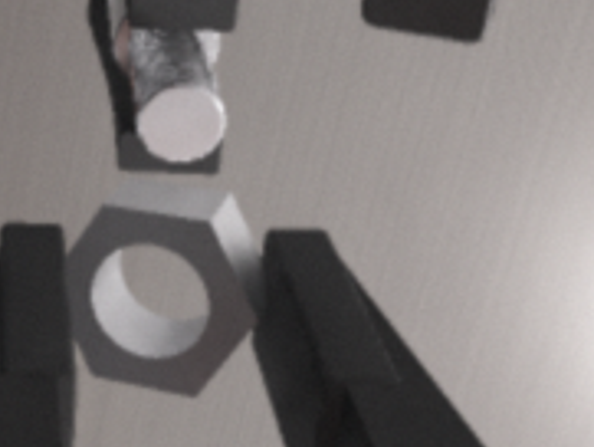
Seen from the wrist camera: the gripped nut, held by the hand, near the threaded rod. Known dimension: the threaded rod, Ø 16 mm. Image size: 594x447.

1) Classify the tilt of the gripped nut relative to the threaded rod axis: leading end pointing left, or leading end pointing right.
right
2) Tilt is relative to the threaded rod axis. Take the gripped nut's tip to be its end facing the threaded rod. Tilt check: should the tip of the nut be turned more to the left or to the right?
left
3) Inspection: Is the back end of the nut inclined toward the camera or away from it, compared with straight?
The back end is inclined 15.0° toward the camera.
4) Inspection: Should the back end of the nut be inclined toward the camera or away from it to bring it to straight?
The back end should be inclined 15.0° away from the camera.
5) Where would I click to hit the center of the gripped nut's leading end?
(173, 267)
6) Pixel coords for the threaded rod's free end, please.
(181, 124)
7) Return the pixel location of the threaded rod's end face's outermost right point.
(222, 117)
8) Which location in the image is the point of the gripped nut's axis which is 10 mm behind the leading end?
(155, 292)
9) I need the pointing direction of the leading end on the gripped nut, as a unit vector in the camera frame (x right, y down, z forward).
[0.37, -0.23, 0.90]
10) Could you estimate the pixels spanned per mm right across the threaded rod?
5.7
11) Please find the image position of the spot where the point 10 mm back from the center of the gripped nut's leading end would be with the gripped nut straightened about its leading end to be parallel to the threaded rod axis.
(178, 307)
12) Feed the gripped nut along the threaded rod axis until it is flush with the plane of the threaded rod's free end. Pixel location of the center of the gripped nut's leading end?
(153, 132)
